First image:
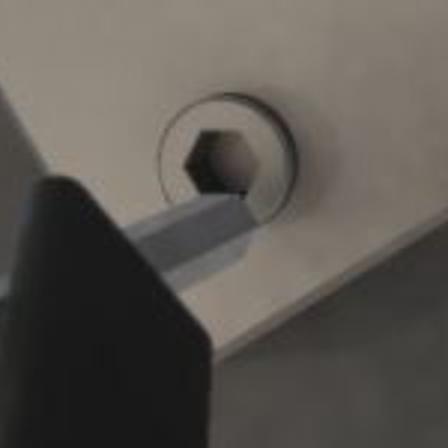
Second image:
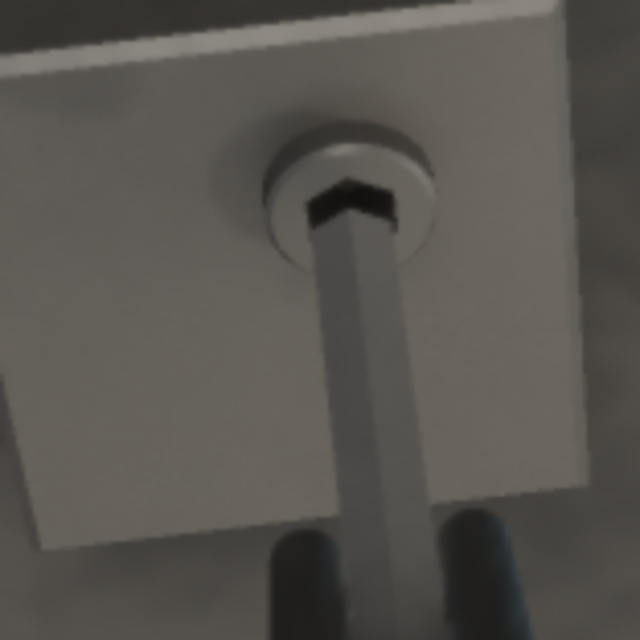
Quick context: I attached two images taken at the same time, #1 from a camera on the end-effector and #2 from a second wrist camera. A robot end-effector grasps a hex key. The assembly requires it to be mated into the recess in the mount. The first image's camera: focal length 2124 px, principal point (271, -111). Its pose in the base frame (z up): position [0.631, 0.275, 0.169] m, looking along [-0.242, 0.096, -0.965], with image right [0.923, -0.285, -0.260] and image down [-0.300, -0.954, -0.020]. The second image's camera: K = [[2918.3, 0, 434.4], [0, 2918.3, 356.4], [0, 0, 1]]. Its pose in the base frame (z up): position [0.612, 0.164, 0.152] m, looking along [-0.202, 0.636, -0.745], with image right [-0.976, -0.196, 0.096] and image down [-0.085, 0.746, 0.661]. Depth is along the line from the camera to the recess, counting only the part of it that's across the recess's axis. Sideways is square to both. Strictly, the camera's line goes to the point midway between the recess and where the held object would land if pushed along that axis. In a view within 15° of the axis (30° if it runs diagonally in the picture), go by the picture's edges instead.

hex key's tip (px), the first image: (224, 226)
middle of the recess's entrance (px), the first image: (221, 165)
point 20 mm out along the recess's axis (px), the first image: (137, 197)
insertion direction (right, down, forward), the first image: [0.26, 0.02, 0.97]
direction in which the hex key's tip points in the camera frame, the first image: [0.26, 0.02, 0.97]
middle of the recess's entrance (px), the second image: (352, 217)
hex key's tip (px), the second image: (352, 240)
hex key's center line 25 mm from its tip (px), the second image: (389, 546)
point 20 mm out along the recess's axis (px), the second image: (379, 441)
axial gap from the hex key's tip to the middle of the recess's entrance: 7.4 mm
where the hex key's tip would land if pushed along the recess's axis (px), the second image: (343, 163)
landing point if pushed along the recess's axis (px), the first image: (252, 212)
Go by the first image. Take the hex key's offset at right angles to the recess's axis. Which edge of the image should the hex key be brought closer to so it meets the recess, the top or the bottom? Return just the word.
top
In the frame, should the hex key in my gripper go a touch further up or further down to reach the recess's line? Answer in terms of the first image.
up
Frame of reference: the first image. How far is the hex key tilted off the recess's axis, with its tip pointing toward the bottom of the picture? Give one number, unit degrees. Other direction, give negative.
0
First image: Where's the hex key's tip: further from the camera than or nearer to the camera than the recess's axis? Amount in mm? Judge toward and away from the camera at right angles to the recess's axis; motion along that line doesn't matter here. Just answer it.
nearer, 0.8 mm
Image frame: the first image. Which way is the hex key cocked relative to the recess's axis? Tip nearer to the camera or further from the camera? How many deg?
0°
